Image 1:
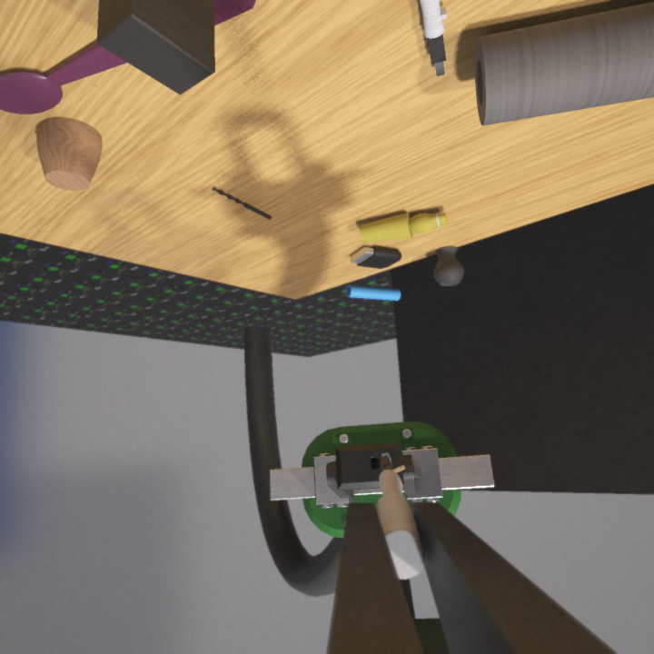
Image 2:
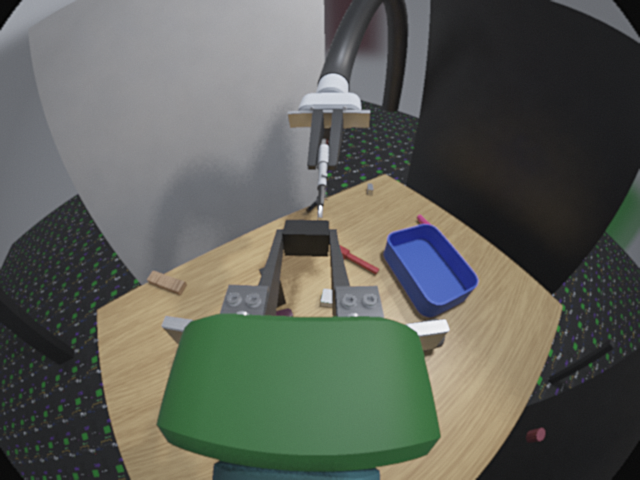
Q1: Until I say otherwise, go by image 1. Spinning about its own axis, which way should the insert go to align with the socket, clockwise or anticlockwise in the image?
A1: It should go clockwise.
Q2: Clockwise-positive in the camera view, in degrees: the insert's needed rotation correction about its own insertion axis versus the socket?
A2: 20°
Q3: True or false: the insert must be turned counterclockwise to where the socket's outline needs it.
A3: False
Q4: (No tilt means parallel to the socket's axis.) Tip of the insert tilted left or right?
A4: Left
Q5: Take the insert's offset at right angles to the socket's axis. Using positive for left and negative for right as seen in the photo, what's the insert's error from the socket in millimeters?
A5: -4.4 mm
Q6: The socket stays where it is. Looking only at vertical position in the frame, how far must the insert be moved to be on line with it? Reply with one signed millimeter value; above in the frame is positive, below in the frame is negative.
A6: -1.1 mm
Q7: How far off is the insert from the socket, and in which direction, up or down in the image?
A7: 1.1 mm up
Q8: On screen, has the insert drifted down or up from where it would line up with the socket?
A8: Up
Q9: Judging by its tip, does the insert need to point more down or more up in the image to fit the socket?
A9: down
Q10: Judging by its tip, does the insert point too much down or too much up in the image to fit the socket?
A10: up
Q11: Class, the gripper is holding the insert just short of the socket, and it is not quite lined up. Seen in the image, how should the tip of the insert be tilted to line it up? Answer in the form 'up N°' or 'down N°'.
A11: down 20°
